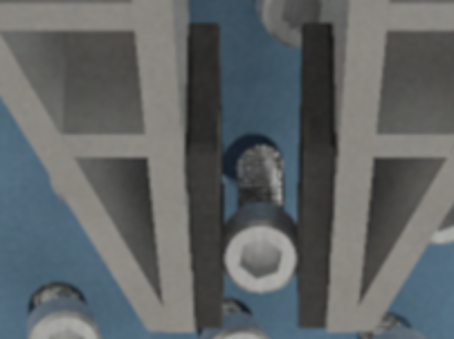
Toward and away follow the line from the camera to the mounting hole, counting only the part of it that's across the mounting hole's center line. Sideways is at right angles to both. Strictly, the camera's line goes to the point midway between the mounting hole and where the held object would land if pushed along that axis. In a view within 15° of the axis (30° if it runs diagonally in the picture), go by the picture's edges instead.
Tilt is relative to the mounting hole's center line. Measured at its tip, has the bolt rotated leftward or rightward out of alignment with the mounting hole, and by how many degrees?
Rightward, 10.9°
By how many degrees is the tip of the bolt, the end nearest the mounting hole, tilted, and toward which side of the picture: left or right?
10.9° to the right
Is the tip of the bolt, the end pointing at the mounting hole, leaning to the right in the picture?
Yes
